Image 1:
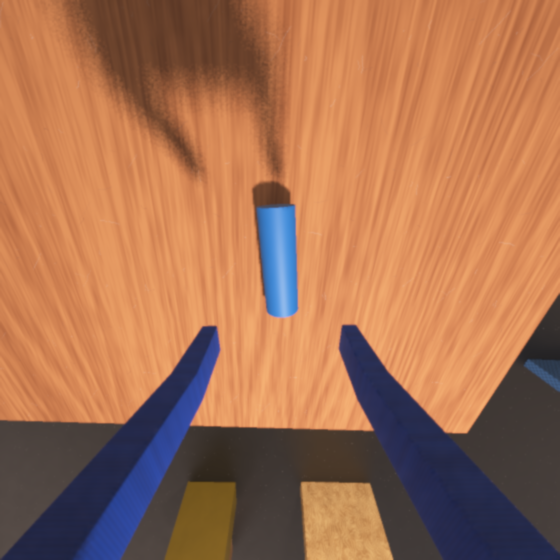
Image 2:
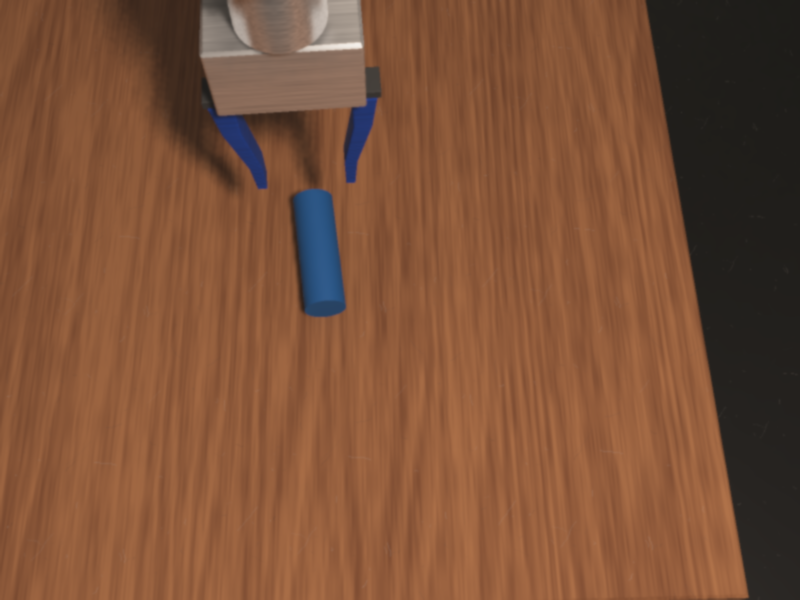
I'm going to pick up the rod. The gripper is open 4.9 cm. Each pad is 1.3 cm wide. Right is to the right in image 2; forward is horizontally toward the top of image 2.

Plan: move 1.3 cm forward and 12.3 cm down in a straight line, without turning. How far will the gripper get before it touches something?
About 11.6 cm
